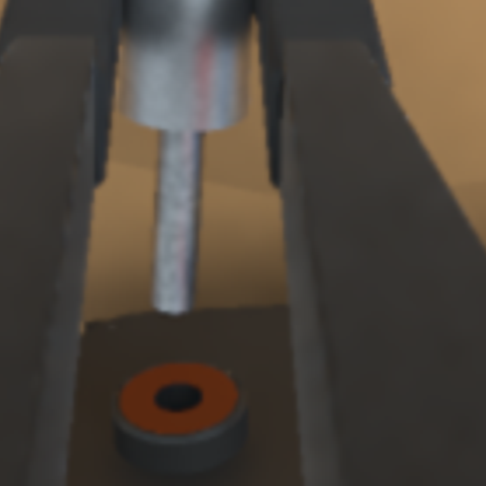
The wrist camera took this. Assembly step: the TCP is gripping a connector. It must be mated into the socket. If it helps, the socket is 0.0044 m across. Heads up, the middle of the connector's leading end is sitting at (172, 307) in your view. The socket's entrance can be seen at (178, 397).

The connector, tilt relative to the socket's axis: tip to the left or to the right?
left
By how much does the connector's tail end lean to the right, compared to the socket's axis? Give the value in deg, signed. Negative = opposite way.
6
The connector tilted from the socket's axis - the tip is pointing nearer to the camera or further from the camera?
nearer
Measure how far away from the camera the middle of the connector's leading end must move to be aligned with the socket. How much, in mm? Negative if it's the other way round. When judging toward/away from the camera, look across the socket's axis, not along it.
2
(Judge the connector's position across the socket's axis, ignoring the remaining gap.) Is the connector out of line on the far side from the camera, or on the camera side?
On the camera side, 2 mm.
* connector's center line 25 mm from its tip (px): (187, 26)
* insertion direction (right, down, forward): [0.06, 0.96, 0.29]
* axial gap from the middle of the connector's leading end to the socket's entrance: 10 mm
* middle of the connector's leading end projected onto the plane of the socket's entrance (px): (179, 410)
